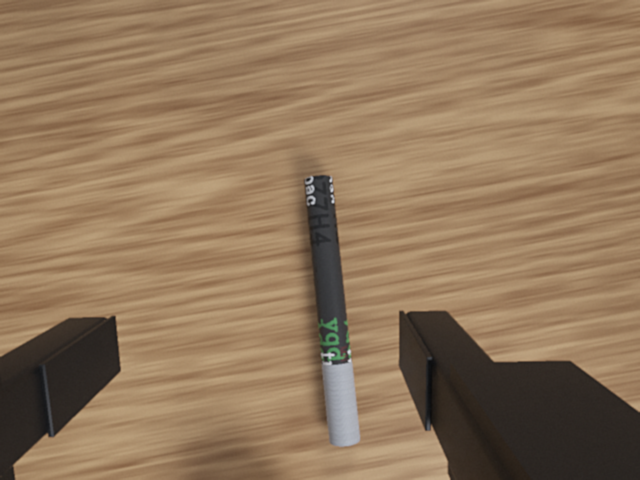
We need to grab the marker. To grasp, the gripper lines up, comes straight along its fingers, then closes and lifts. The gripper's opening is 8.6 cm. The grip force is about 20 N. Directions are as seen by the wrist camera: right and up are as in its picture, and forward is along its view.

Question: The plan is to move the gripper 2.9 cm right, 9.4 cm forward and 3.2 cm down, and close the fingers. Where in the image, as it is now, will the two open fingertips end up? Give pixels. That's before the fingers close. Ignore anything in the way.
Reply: (257, 360) and (420, 357)

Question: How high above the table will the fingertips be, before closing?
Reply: 1.0 cm

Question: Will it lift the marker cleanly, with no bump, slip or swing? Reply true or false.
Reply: true
